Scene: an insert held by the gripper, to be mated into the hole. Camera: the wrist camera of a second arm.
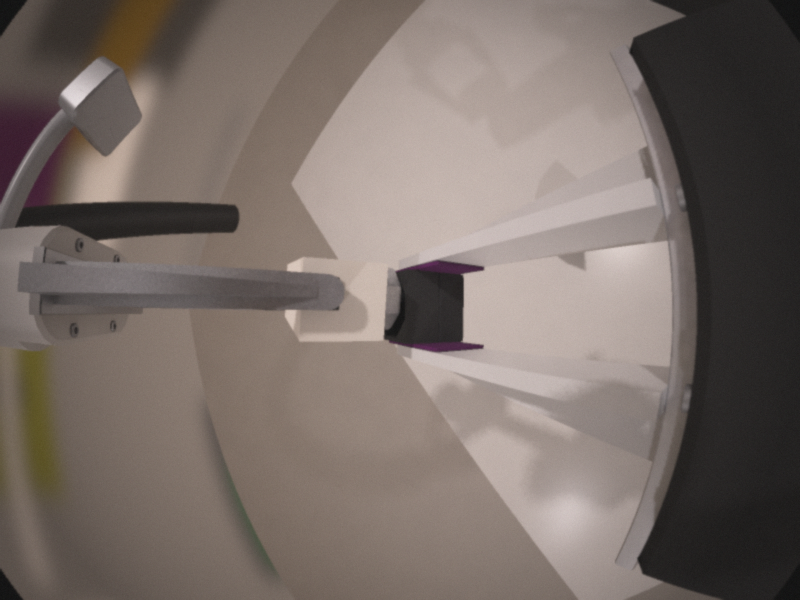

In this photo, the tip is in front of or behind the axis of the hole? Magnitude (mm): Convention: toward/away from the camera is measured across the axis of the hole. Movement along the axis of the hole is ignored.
0.0 mm
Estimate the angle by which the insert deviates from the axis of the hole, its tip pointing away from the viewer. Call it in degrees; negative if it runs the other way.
0
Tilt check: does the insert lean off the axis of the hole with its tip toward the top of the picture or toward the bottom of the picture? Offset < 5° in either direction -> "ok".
ok
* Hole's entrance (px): (391, 307)
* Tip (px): (387, 297)
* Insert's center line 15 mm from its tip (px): (354, 296)
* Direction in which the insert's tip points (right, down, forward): [0.90, 0.03, 0.44]
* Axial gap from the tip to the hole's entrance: 1.8 mm
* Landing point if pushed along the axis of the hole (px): (391, 298)
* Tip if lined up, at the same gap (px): (387, 306)
